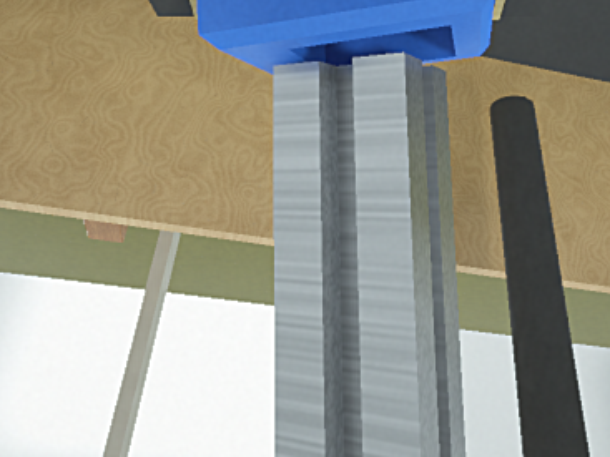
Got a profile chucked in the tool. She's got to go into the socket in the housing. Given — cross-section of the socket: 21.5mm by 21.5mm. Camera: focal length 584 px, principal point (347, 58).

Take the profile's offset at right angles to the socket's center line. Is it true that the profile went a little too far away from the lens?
Yes
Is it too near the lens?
No
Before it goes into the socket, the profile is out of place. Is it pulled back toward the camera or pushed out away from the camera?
Pushed out
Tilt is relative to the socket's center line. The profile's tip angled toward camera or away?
toward
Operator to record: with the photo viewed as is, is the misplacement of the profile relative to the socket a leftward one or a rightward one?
Leftward
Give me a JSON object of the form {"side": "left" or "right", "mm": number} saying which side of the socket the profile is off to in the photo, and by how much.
{"side": "left", "mm": 2.6}
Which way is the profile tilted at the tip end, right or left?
Right
